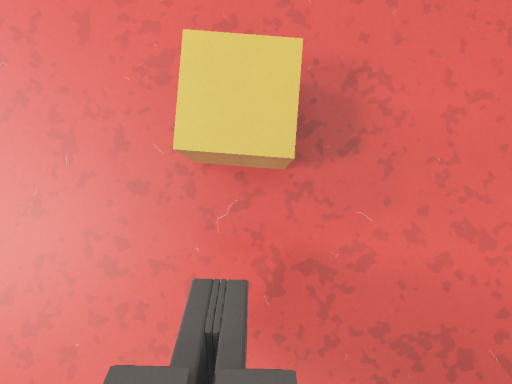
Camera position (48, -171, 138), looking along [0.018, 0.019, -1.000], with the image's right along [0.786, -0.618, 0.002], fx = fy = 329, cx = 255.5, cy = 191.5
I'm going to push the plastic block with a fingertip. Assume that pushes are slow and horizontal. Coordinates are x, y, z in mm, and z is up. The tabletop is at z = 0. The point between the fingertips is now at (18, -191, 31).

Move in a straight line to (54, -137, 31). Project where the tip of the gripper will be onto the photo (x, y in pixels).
(207, 105)

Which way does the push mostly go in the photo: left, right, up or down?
up

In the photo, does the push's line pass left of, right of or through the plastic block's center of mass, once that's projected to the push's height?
Left of it

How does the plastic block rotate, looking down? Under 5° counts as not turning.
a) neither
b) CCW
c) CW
c
